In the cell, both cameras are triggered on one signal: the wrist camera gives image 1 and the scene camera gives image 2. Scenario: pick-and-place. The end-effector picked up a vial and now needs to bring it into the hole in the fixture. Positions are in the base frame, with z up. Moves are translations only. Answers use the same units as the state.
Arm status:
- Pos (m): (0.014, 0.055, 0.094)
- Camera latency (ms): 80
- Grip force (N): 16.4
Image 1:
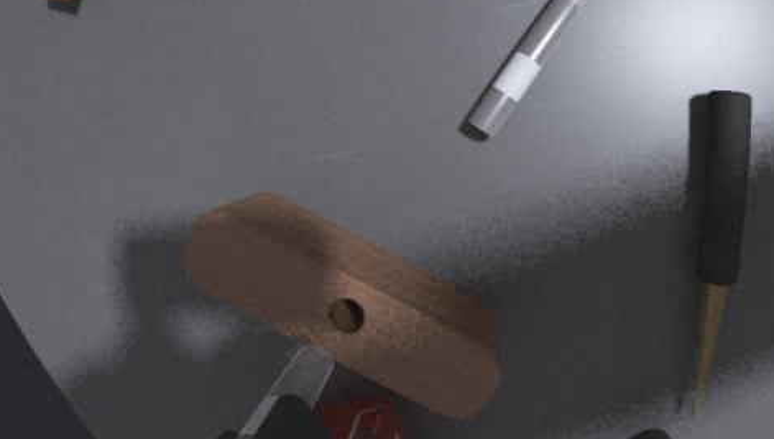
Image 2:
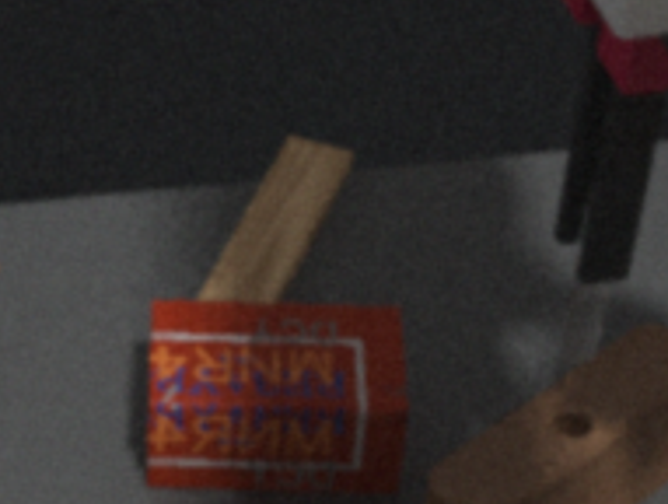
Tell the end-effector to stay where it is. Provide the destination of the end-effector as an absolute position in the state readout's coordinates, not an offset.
(0.014, 0.055, 0.094)
